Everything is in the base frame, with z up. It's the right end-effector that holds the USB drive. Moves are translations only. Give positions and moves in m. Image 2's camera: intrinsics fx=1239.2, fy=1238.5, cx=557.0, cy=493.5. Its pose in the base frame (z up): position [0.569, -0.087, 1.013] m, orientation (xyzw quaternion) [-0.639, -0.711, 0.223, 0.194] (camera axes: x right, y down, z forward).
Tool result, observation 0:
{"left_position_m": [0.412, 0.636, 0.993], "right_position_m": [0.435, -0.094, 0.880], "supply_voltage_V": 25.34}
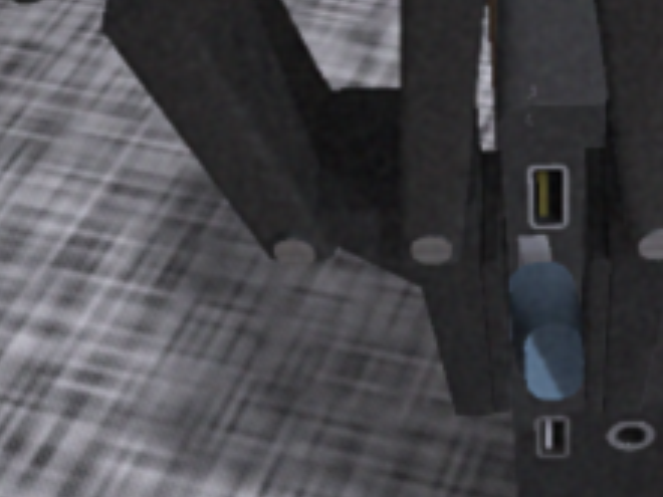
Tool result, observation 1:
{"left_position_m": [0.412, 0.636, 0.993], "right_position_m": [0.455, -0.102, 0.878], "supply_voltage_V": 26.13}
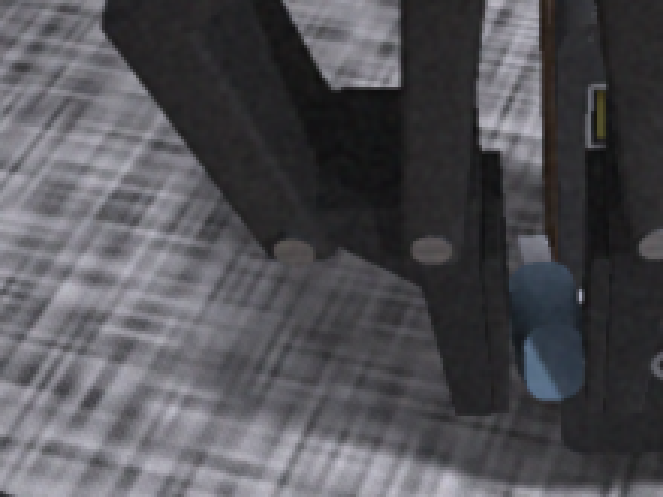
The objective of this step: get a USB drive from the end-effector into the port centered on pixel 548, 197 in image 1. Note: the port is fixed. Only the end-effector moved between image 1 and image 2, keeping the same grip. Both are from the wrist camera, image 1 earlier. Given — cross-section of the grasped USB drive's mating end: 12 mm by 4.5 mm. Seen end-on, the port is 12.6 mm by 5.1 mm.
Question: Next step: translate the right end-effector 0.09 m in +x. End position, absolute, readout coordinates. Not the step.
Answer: [0.545, -0.102, 0.878]
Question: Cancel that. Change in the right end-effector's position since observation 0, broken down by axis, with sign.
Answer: [0.020, -0.008, -0.002]
